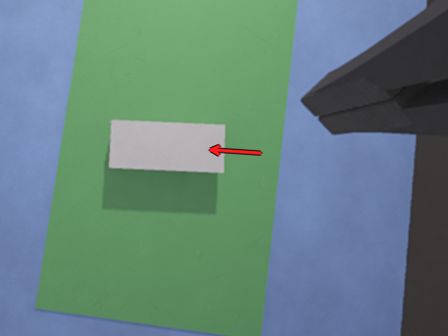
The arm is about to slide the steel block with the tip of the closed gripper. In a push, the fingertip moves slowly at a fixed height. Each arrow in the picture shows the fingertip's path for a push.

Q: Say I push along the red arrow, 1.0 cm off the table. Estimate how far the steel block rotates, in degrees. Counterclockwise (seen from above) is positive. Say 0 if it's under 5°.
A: 0
